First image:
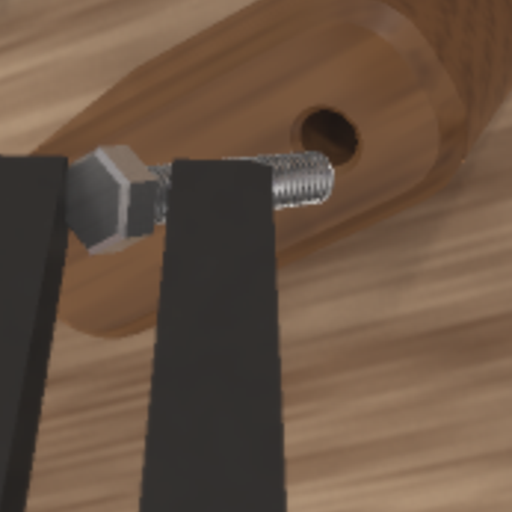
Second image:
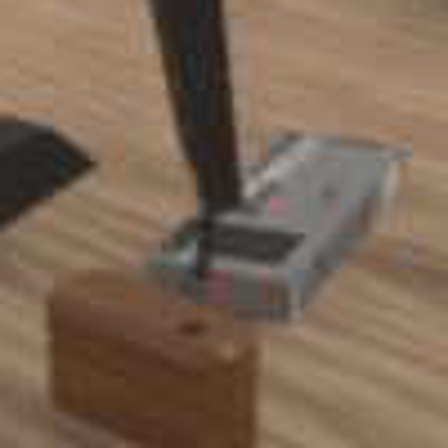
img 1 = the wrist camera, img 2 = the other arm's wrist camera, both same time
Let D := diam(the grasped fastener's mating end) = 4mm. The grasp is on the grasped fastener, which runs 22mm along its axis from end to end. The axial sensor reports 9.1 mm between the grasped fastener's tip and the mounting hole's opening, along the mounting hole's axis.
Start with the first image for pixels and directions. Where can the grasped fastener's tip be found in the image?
[315, 177]
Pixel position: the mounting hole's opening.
[326, 141]
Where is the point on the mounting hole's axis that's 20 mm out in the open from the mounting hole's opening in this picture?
[231, 249]
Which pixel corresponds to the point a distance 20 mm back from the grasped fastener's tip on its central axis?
[116, 199]
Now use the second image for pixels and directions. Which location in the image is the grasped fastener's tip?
[200, 285]
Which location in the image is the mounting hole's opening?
[190, 326]
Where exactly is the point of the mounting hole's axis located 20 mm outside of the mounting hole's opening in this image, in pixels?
[189, 224]
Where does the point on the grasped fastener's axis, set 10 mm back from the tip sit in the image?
[206, 229]
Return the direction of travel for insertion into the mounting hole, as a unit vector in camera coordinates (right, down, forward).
[-0.01, 0.91, 0.41]
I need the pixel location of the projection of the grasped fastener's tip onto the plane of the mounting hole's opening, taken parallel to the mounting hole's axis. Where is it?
[200, 331]
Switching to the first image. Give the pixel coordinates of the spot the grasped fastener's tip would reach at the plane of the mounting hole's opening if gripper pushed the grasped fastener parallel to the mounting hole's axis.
[354, 131]
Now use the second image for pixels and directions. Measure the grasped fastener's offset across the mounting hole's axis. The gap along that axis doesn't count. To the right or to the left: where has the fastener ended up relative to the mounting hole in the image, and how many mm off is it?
To the right, 1.8 mm
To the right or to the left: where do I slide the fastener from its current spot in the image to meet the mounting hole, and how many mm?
To the left, 1.8 mm
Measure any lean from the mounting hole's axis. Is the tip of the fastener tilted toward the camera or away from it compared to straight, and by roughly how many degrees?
Toward the camera, 26°
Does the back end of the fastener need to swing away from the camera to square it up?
No
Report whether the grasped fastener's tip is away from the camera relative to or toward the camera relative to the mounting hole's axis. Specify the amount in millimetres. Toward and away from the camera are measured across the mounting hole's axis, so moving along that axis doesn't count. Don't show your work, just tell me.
toward, 2.0 mm
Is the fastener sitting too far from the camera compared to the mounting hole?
No
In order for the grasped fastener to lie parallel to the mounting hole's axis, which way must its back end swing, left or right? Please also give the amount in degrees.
left, 7°
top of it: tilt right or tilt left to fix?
left
